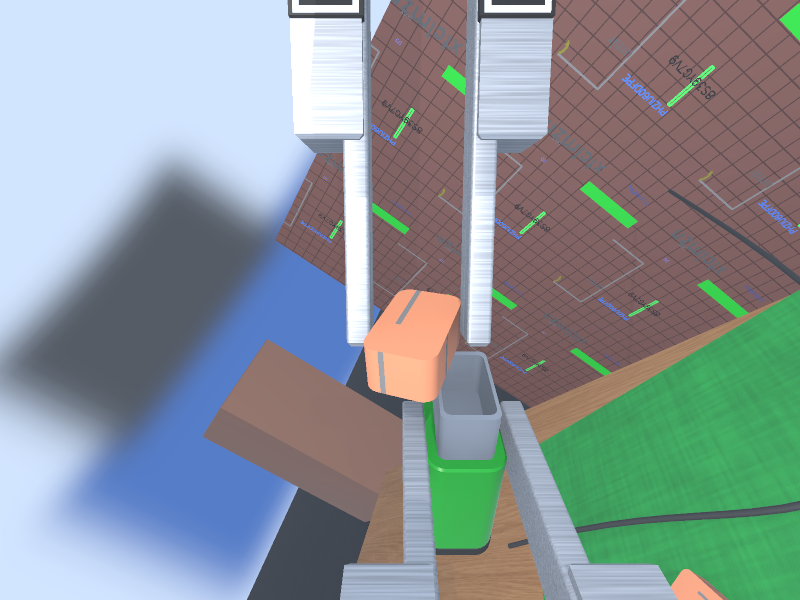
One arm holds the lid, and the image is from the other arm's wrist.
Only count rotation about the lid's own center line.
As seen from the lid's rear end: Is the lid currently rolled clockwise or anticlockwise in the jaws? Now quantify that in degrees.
clockwise, 20.0°
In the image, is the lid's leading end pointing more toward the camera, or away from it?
away
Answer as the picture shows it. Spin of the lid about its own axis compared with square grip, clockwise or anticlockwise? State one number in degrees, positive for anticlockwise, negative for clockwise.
-20.0
